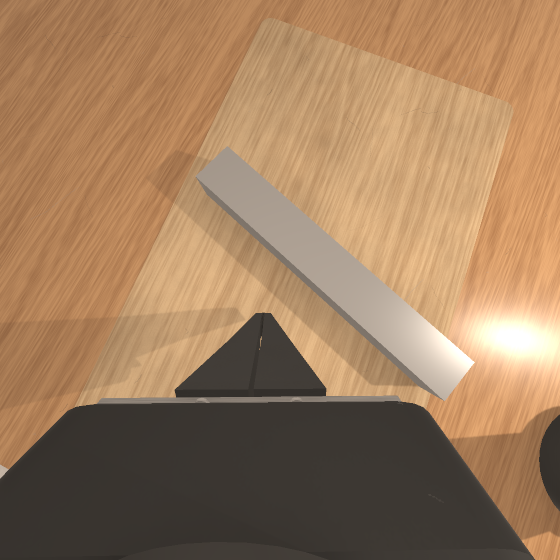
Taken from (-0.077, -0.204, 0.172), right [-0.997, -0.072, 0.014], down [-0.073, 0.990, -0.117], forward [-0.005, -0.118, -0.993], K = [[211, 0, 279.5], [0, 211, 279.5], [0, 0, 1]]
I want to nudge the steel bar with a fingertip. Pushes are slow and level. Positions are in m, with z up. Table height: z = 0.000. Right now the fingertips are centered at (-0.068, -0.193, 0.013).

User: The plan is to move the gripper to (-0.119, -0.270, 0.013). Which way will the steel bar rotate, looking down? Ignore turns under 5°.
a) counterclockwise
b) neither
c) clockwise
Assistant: c

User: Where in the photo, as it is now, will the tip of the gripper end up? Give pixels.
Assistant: (335, 224)
